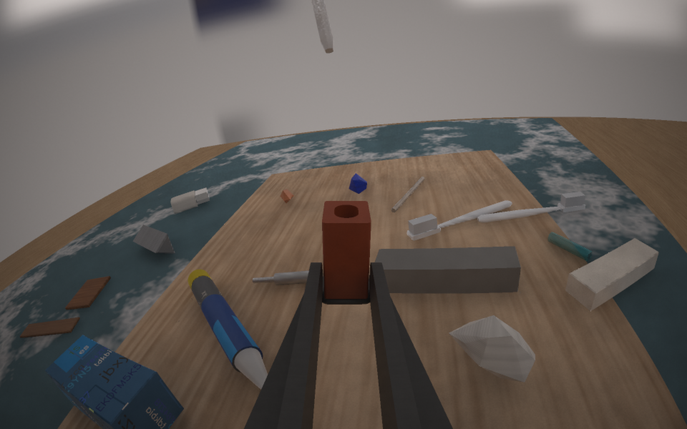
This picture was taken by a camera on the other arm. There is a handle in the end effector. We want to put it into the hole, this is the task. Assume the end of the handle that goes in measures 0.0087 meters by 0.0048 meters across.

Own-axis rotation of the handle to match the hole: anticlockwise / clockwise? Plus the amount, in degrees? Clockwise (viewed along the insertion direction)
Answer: 0.0°
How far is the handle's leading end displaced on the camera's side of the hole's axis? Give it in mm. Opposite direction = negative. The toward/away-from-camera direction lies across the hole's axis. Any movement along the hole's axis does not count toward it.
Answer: -3.0
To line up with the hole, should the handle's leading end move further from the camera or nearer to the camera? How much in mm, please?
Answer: nearer, 3.0 mm
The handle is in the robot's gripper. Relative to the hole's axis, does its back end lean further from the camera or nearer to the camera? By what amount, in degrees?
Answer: further, 17.3°
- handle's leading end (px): (329, 50)
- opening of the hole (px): (346, 211)
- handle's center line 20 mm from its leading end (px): (319, 5)
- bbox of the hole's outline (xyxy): [334, 204, 358, 217]
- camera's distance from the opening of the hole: 14.1 cm
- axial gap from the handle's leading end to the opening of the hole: 63.3 mm
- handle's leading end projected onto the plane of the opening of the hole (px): (330, 208)
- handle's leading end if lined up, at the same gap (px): (346, 50)
